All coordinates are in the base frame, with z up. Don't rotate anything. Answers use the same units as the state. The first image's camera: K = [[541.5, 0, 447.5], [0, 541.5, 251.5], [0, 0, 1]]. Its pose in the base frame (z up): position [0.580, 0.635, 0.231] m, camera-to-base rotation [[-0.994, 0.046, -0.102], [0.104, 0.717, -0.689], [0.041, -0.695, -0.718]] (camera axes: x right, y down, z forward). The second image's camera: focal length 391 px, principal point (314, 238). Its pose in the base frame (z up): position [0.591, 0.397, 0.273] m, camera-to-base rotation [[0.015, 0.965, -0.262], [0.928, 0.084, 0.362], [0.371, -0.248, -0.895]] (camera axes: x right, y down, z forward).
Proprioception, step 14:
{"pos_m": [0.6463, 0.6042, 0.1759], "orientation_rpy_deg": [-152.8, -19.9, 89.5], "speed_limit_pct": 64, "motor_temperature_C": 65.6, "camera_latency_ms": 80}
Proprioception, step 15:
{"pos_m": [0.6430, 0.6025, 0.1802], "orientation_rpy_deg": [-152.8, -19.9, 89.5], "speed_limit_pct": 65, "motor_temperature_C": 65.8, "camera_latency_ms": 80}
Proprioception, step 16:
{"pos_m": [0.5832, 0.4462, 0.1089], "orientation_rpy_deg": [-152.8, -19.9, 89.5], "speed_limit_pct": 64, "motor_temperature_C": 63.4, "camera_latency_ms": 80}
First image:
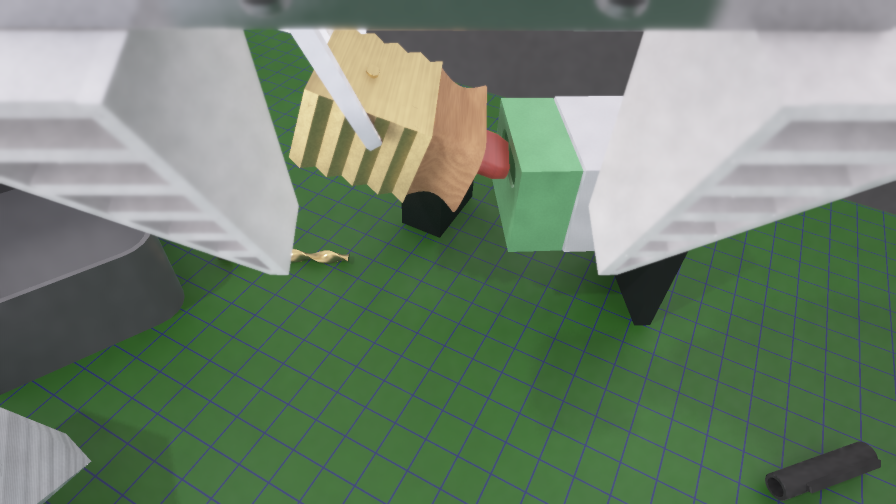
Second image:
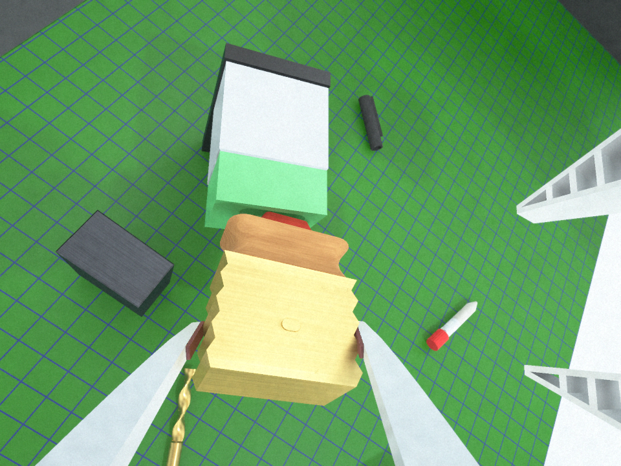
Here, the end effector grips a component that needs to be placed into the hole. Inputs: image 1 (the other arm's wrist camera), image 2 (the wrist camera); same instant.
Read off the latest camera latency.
80 ms
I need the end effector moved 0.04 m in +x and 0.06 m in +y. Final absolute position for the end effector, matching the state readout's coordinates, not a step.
[0.6232, 0.5062, 0.1089]
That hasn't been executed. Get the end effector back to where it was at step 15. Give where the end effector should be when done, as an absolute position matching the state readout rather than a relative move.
[0.6430, 0.6025, 0.1802]
